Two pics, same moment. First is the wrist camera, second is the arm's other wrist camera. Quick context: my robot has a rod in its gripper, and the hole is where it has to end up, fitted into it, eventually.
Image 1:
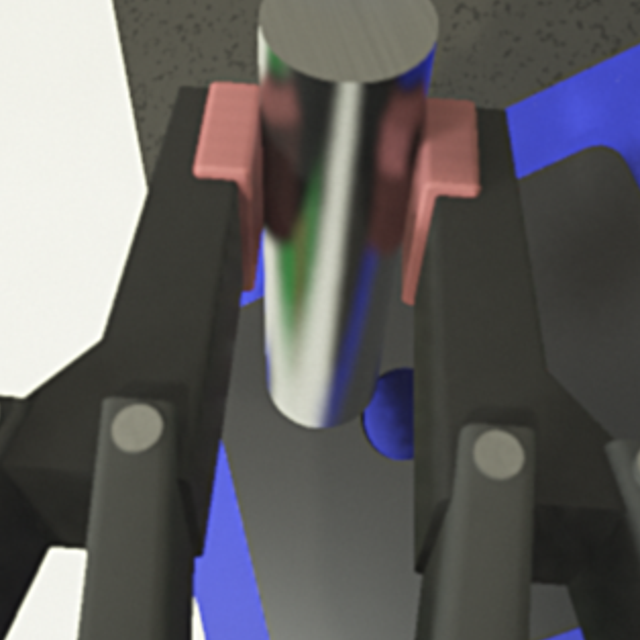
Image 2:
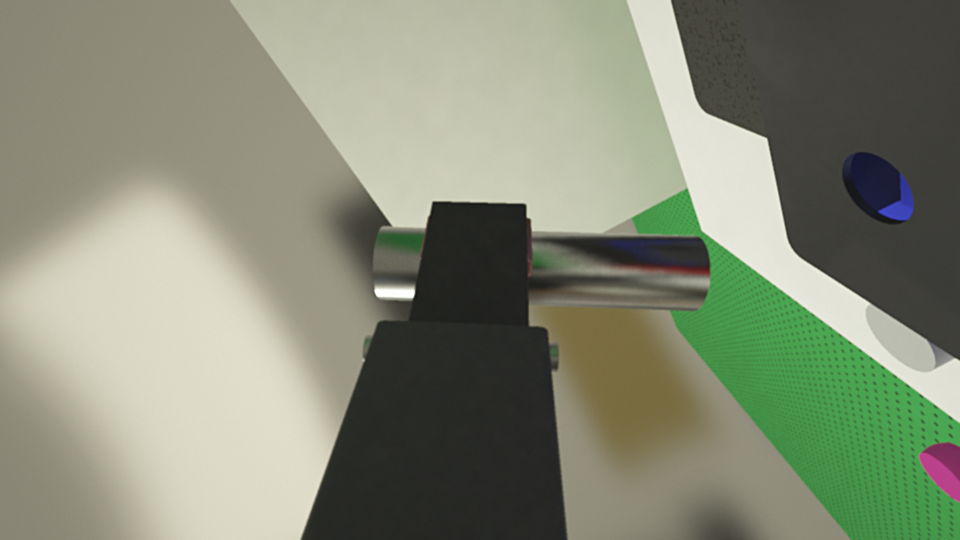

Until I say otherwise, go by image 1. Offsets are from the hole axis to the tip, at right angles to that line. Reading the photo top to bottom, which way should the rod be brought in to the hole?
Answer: Toward the bottom
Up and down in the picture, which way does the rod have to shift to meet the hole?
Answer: Down
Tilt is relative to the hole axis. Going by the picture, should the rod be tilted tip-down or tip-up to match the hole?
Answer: tip-up
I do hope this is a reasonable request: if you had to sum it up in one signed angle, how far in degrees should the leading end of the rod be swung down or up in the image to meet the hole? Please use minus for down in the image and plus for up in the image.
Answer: +26°
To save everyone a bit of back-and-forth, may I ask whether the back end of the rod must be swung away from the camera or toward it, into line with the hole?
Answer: Away
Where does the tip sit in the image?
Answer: (322, 375)
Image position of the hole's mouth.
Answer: (403, 413)
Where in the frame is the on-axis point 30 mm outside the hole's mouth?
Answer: (354, 394)
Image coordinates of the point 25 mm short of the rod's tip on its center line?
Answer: (328, 301)
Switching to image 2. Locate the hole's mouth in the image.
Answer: (874, 188)
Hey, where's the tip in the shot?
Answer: (693, 273)
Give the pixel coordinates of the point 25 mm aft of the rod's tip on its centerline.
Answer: (599, 270)
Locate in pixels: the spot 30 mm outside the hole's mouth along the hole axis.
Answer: (760, 245)
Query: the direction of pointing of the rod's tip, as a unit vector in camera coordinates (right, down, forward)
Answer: [1.00, 0.03, -0.05]
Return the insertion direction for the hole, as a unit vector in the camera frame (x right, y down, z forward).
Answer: [0.87, -0.47, -0.15]
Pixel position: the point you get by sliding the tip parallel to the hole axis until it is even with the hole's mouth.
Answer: (872, 184)
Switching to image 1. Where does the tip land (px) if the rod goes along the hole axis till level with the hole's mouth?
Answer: (406, 408)
